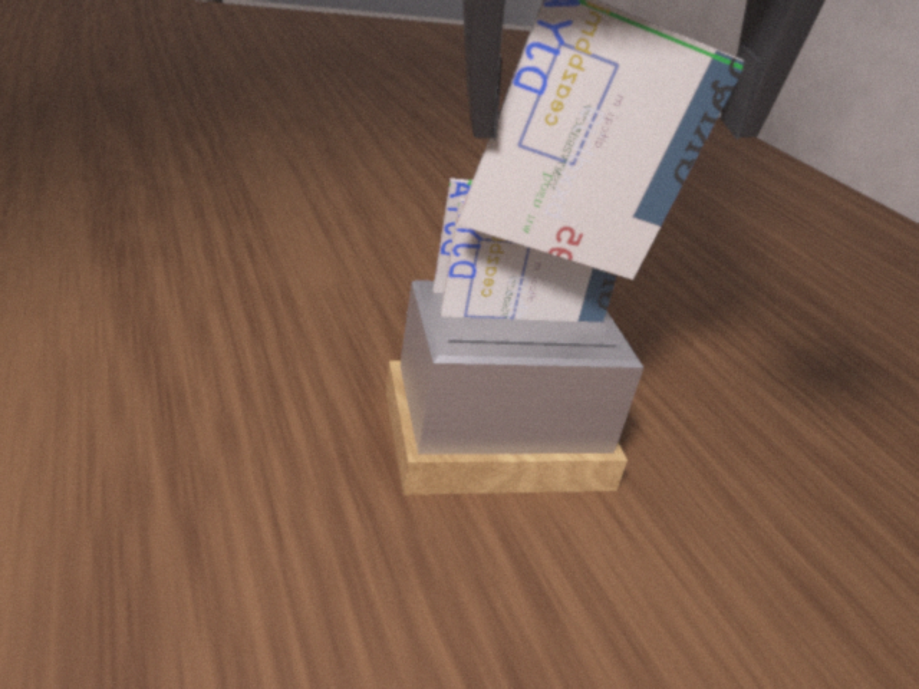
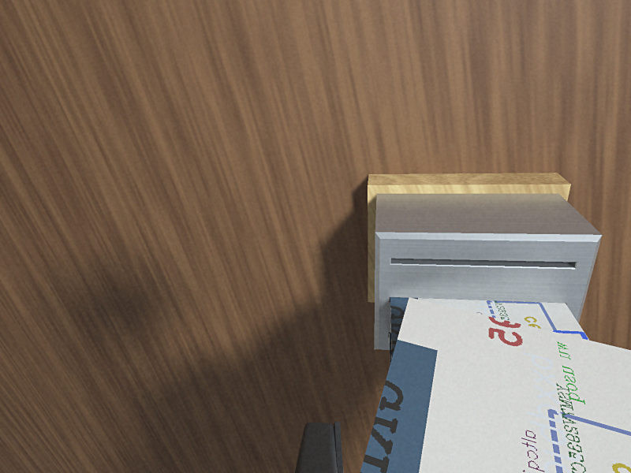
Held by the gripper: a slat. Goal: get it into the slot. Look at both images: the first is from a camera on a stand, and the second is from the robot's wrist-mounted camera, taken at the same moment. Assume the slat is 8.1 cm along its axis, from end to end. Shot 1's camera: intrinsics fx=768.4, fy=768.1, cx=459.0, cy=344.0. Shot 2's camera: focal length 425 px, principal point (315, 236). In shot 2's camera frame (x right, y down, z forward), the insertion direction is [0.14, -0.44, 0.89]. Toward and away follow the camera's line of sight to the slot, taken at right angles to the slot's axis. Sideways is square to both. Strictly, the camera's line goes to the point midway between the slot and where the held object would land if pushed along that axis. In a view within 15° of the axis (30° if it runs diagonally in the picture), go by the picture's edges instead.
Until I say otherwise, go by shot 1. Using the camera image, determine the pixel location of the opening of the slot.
(536, 343)

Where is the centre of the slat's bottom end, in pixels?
(547, 251)

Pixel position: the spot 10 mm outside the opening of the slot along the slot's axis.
(541, 321)

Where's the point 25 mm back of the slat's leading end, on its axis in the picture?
(576, 188)

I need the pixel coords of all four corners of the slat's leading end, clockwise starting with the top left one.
(459, 223), (629, 276), (630, 279), (459, 225)

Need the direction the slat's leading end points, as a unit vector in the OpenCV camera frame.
[-0.35, 0.82, 0.46]

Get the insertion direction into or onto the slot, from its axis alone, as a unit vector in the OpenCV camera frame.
[-0.15, 0.83, 0.53]

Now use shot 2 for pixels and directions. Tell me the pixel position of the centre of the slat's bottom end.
(519, 326)

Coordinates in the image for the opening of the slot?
(480, 263)

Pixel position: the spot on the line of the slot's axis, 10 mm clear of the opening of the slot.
(485, 276)

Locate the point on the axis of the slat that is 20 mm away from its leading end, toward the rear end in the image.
(524, 371)

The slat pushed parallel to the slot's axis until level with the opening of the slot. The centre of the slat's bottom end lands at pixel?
(491, 264)

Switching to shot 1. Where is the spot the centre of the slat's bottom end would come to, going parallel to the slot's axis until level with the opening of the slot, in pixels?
(525, 342)

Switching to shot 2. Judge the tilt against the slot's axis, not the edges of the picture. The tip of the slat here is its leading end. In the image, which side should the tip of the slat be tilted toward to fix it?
Left

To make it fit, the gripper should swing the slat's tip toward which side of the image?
Left

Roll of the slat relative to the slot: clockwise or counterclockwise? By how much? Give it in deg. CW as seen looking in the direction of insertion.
6° clockwise

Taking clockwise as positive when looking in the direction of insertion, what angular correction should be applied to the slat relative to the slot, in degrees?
-6°

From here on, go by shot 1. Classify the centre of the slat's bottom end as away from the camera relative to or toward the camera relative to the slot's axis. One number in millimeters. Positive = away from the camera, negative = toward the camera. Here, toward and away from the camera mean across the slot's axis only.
-1.4

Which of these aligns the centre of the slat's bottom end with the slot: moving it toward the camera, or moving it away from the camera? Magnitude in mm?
1.4 mm away

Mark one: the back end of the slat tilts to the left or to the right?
right

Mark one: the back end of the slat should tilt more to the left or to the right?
left
